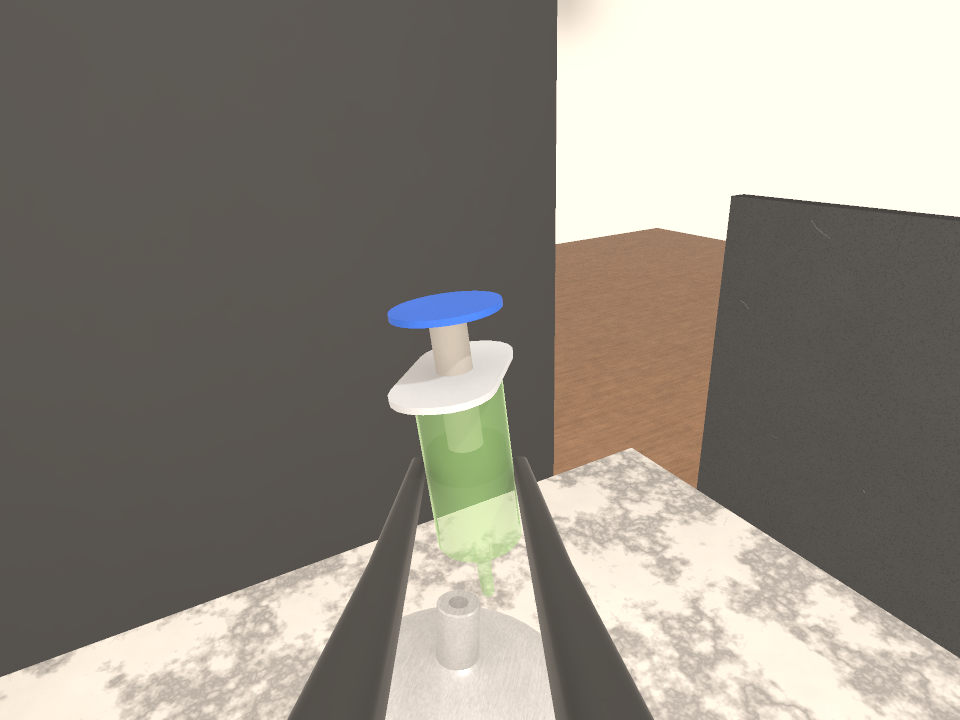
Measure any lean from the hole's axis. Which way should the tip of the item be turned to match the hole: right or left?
Left
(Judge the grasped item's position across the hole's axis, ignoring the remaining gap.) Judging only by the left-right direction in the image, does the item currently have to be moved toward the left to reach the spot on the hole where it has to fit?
Yes
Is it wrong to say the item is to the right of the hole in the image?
No
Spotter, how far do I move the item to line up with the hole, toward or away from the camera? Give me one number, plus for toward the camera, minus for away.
+3.8 mm
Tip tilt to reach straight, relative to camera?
5° toward the camera.
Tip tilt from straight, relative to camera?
5° away from the camera.
